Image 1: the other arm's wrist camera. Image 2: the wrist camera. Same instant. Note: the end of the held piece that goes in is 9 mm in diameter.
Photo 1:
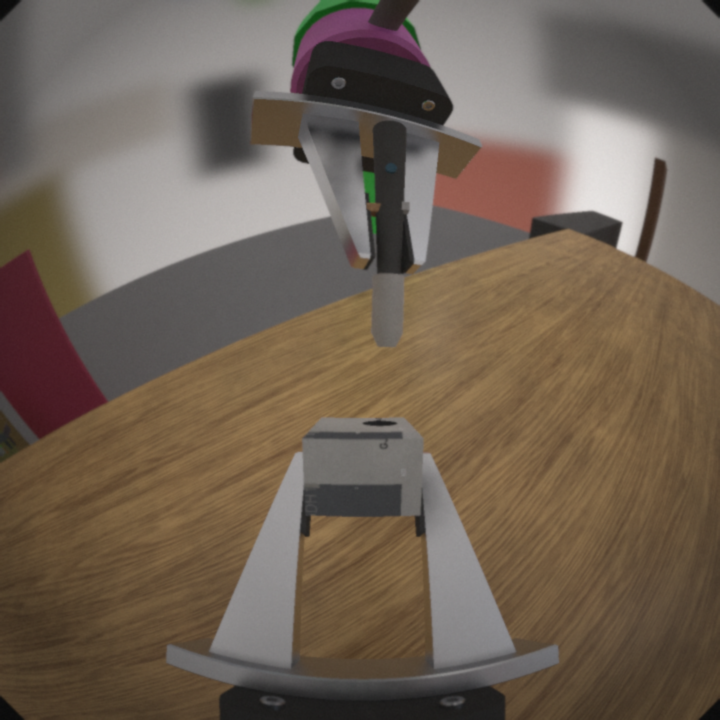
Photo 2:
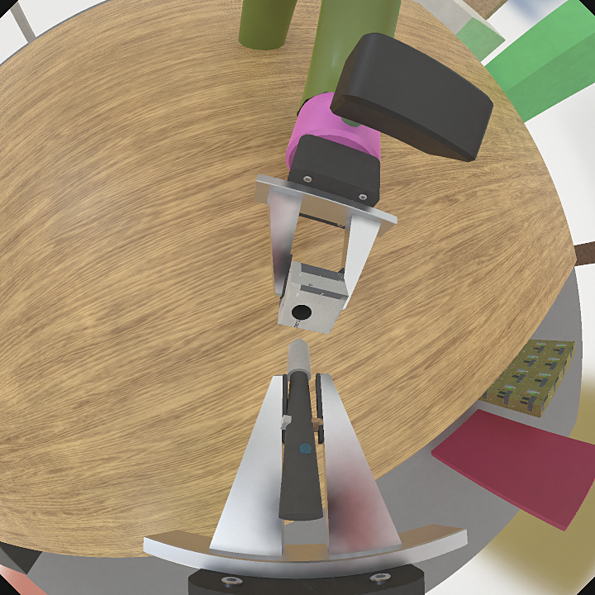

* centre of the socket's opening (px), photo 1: (379, 423)
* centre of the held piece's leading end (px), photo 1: (386, 346)
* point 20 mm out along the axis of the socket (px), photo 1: (379, 353)
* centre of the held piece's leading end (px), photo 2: (298, 343)
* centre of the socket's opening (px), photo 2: (301, 312)
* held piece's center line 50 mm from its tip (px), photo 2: (299, 448)
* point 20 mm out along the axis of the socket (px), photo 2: (302, 341)
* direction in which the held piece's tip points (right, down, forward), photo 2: [-0.01, -0.48, 0.88]
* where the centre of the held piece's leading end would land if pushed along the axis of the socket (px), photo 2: (298, 310)
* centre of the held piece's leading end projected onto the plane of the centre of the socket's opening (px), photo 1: (386, 423)
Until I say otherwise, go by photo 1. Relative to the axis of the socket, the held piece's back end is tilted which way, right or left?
right
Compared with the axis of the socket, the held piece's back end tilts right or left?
right
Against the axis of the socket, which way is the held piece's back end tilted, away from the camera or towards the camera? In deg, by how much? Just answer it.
towards, 8 degrees
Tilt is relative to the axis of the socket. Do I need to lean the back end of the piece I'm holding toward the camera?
No.
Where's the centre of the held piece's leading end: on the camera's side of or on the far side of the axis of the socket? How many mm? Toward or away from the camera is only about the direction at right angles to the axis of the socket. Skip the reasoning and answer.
camera's side, 1 mm
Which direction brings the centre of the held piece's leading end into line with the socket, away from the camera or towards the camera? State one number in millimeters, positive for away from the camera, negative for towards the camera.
1
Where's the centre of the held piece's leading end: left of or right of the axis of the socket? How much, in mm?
right, 2 mm
